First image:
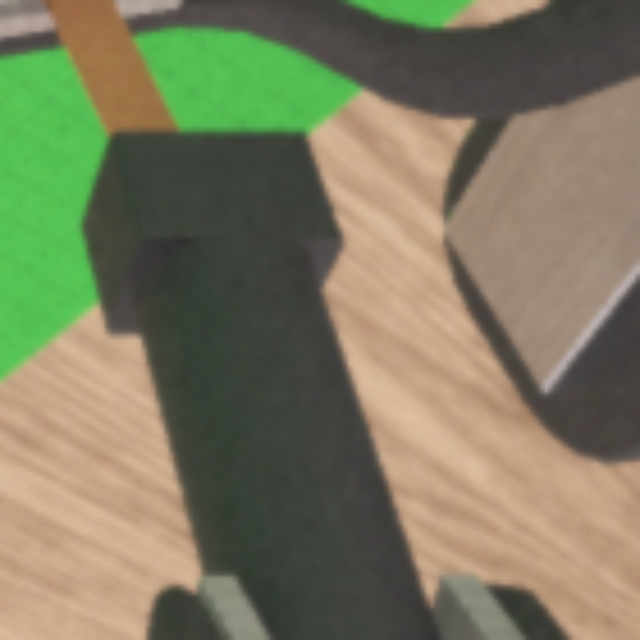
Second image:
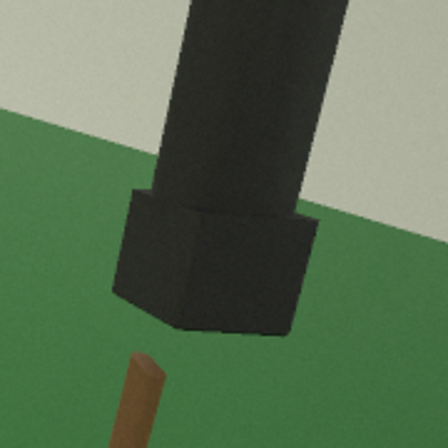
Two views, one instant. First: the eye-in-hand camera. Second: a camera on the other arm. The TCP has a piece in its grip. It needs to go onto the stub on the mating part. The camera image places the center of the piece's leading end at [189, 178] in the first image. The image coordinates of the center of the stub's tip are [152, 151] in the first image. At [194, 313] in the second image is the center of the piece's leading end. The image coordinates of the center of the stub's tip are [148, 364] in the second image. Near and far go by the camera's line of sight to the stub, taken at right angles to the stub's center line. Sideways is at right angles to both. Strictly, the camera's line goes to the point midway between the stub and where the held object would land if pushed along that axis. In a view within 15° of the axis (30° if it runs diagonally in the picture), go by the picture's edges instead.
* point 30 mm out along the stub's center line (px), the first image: [323, 497]
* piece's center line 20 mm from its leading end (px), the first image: [257, 404]
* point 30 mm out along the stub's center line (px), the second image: [232, 38]
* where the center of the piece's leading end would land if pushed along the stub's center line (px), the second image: [180, 363]
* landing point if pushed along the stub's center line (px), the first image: [161, 123]
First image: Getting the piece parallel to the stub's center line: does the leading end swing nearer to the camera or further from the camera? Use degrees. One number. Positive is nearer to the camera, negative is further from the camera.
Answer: +8.8
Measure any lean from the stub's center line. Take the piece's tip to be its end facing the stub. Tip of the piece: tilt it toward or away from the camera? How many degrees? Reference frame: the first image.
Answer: Toward, 8.8°
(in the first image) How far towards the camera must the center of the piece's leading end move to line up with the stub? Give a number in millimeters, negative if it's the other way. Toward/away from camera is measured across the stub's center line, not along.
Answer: -2.8
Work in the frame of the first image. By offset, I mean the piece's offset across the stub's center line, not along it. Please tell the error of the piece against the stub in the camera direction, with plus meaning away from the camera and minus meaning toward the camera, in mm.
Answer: -2.8 mm
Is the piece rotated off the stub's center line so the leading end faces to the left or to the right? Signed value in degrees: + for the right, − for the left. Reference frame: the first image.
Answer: +7.2
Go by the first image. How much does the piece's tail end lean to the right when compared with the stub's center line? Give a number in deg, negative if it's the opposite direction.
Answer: -7.2
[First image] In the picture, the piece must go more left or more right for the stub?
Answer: More left
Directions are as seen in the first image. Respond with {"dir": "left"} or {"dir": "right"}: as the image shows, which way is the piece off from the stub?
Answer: {"dir": "right"}
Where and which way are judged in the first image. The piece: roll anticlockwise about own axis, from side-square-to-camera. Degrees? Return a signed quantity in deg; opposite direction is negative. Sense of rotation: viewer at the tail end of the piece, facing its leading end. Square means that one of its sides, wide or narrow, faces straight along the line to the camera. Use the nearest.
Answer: -25.1
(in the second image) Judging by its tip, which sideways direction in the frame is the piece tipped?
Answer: Right
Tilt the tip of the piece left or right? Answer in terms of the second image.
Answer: Left
